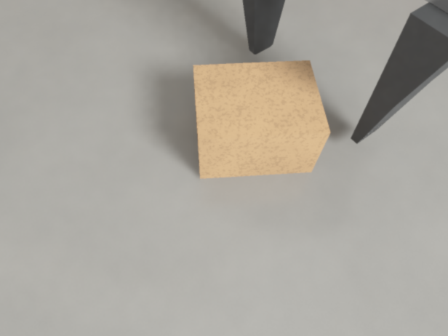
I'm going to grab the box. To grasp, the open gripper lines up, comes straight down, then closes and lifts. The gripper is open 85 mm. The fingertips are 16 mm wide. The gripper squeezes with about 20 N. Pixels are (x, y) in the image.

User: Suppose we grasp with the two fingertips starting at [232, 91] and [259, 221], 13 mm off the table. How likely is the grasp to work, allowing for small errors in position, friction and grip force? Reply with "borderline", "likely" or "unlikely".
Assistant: borderline
